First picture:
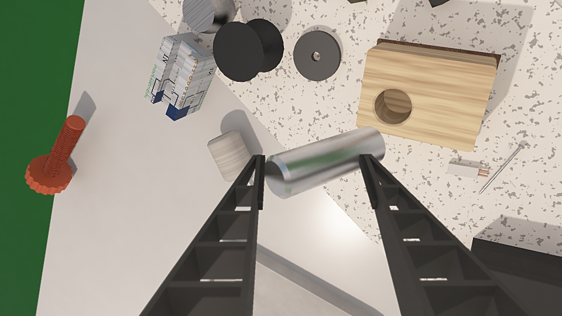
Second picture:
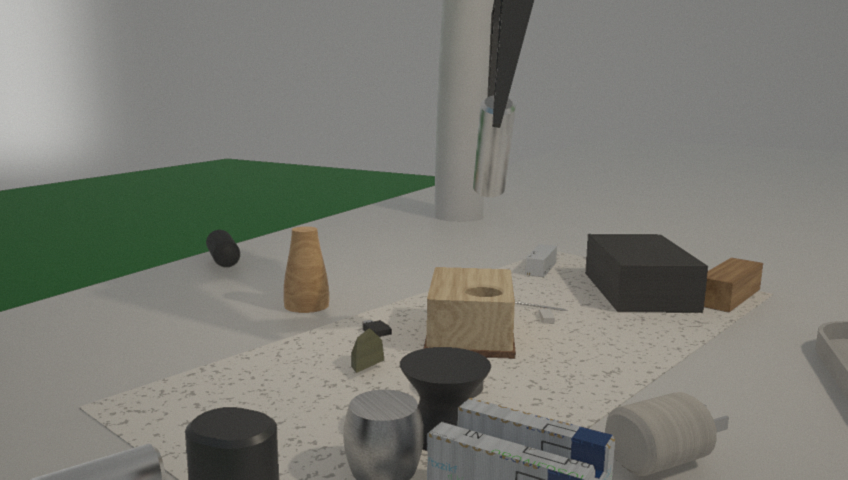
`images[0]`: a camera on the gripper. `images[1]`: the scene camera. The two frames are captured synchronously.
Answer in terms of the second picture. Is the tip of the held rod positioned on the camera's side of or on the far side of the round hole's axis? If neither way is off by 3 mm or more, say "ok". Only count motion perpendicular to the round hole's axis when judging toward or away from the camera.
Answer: far side
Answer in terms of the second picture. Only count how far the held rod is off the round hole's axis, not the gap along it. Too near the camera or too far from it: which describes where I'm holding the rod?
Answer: Too far from it.
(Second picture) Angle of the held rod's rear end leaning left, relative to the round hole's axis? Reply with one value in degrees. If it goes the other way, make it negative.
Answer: -3.6
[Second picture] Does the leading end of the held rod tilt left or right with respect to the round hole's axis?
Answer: left
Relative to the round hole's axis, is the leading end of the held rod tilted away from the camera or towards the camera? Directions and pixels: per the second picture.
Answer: away
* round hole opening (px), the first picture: (392, 107)
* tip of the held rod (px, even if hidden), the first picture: (373, 143)
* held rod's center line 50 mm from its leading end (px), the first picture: (295, 171)
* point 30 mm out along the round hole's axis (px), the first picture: (381, 120)
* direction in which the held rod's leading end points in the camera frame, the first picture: [0.81, -0.26, 0.52]
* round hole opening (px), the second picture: (483, 290)
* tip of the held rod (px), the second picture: (488, 189)
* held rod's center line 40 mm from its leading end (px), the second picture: (494, 134)
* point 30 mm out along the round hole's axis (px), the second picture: (485, 244)
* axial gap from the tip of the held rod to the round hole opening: 6.38 cm
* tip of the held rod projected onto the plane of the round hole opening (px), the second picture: (485, 288)
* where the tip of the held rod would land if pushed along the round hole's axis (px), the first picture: (397, 110)
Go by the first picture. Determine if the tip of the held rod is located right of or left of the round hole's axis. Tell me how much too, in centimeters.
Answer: right, 0.36 cm
